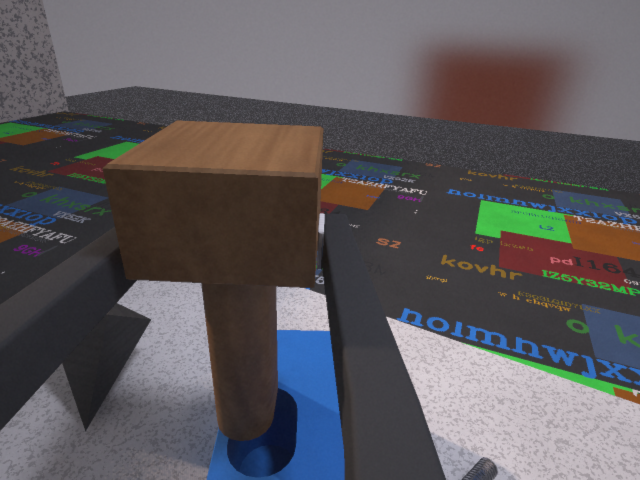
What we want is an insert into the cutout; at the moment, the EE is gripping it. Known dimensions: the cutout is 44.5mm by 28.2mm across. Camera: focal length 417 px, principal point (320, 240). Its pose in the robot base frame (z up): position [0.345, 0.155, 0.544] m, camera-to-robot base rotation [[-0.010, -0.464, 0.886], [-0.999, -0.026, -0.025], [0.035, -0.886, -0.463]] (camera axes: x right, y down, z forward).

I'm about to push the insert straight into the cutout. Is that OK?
Not yet. Roll the insert 2.3 degrees counterclockwise, as seen from its back end. Shift the insert 5.7 mm right and 12.0 mm closer to the camera. Then push it straight in.

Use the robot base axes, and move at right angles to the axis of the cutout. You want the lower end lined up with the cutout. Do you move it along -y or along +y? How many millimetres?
-y, 7.7 mm

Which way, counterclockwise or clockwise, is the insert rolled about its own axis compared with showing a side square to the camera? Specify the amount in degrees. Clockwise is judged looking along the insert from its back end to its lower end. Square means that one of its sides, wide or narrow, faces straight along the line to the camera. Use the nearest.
Clockwise, 13.1 degrees

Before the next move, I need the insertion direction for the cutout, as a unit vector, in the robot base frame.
[0.00, 0.00, -1.00]

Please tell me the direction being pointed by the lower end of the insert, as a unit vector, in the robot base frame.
[0.00, 0.00, -1.00]
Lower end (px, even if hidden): (249, 402)
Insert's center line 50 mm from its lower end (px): (243, 313)
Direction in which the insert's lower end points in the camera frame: [-0.03, 0.89, 0.46]
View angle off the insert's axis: 41.4 degrees
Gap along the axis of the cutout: 2.0 mm
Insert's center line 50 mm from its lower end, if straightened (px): (243, 313)
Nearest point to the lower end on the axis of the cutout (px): (263, 423)
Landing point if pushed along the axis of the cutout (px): (249, 406)
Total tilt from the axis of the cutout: 0.0 degrees
